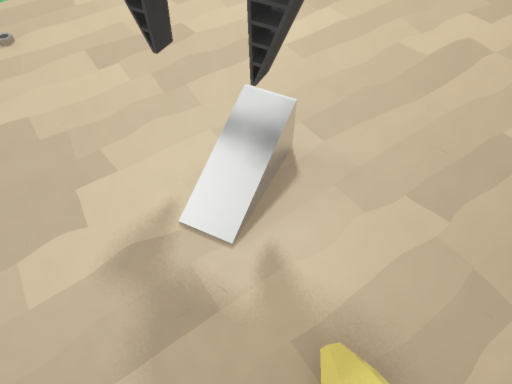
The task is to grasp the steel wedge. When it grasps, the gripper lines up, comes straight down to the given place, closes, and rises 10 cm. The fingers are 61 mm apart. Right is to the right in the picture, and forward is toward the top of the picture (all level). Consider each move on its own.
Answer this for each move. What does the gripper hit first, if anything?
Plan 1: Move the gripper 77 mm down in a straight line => The steel wedge
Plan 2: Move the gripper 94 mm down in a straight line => The steel wedge
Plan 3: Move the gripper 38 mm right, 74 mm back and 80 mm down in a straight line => The steel wedge
